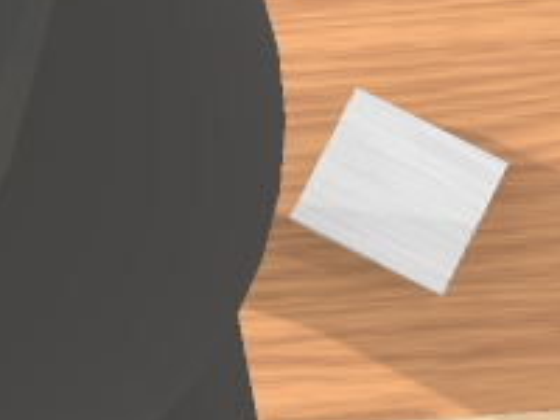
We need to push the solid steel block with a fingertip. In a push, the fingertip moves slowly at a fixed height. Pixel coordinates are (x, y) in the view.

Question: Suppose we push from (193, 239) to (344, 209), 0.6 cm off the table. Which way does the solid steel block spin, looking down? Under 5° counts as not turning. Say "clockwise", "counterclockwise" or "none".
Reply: none
